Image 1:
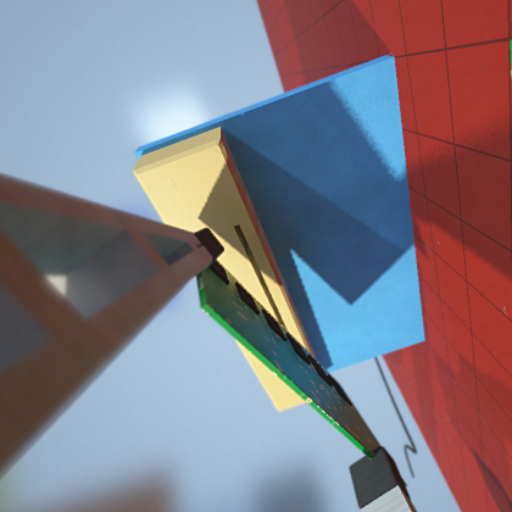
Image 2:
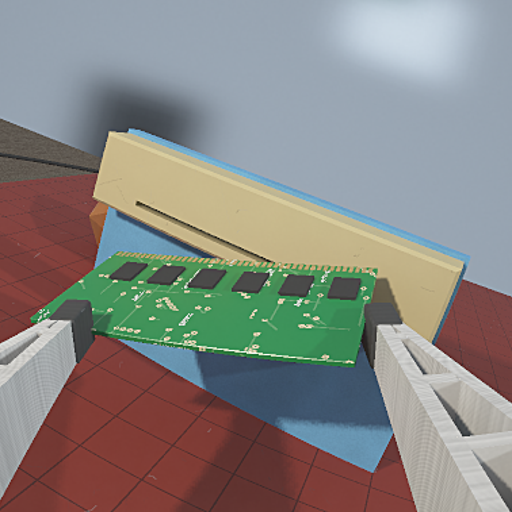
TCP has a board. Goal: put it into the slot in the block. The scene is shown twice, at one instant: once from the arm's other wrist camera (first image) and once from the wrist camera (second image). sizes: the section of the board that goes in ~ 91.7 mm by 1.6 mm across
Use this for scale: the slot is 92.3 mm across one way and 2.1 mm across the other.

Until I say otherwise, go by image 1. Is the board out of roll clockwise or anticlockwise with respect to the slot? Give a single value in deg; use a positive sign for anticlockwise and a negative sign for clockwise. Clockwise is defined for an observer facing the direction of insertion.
17
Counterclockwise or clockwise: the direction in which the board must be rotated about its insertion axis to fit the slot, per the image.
clockwise
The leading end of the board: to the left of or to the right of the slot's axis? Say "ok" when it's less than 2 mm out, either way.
ok
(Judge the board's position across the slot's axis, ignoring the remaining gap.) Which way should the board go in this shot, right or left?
It should go right.
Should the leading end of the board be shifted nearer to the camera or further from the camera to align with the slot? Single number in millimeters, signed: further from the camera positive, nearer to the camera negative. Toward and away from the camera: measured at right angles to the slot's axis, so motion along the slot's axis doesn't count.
7
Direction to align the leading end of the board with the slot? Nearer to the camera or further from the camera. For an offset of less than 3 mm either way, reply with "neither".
further
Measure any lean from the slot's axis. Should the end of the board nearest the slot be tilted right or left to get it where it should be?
right
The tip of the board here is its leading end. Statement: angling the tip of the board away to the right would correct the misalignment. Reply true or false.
true
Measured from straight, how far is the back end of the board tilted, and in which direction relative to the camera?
13°, toward the camera
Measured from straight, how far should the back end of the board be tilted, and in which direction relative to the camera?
13°, away from the camera
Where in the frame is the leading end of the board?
(276, 322)
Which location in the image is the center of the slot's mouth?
(277, 314)
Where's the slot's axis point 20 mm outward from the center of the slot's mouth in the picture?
(284, 349)
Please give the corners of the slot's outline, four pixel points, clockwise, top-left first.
(235, 230), (241, 228), (307, 373), (303, 374)
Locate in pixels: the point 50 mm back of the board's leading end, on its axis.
(325, 412)
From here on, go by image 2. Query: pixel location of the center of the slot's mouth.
(235, 248)
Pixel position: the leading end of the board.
(237, 262)
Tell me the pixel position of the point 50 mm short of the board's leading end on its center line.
(173, 341)
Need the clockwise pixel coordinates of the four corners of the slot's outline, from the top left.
(139, 201), (351, 294), (348, 300), (138, 207)
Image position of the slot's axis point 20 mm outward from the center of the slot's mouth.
(207, 256)
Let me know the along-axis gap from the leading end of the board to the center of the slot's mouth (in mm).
12 mm
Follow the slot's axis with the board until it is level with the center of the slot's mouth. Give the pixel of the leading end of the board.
(253, 256)
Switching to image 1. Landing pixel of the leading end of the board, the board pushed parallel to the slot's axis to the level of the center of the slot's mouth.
(272, 302)
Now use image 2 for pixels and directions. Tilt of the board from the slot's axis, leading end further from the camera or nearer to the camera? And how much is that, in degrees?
further, 1 degree
